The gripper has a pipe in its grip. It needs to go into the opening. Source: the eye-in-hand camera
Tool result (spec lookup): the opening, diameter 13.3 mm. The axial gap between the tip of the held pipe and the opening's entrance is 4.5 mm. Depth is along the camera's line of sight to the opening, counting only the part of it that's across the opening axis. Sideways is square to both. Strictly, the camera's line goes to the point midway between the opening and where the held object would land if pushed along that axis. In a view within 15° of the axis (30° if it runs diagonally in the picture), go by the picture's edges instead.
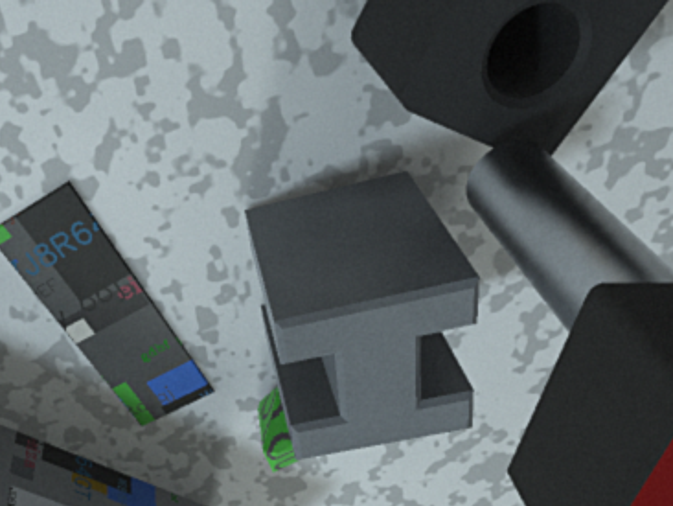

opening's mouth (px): [536, 54]
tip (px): [507, 179]
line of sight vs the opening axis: 29 degrees
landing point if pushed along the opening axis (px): [497, 168]

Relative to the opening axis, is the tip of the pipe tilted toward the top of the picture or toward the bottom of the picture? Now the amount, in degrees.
0 degrees
